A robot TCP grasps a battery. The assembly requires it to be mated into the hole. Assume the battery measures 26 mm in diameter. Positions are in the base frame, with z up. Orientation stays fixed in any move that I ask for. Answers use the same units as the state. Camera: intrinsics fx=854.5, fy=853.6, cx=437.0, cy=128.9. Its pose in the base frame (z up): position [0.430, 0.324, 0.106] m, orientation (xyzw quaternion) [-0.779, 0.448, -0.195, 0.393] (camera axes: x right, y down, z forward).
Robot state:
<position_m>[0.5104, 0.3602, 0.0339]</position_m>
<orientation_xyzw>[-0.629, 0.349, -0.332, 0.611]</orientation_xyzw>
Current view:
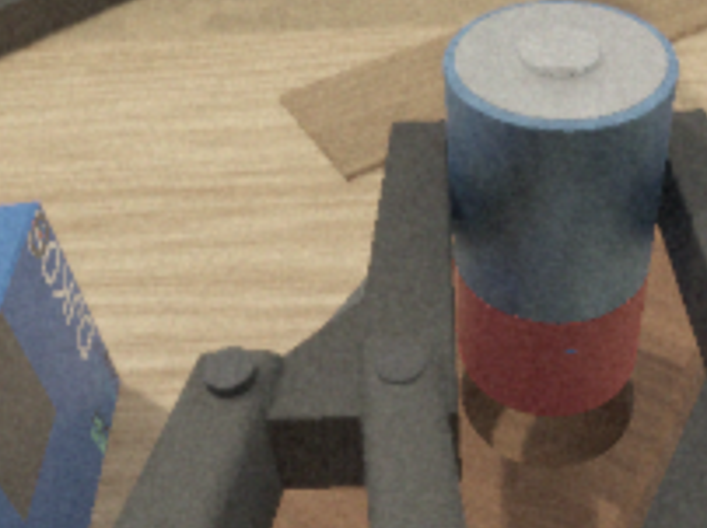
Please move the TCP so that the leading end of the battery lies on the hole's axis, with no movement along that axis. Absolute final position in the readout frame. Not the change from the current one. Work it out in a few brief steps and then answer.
Now at [0.5104, 0.3602, 0.0339]
Move by [0.0001, -0.0004, 0.0000]
x: 0.5104 + 0.0001 = 0.5105
y: 0.3602 - 0.0004 = 0.3598
z: 0.0339 + 0.0000 = 0.0339
=> [0.5105, 0.3598, 0.0339]
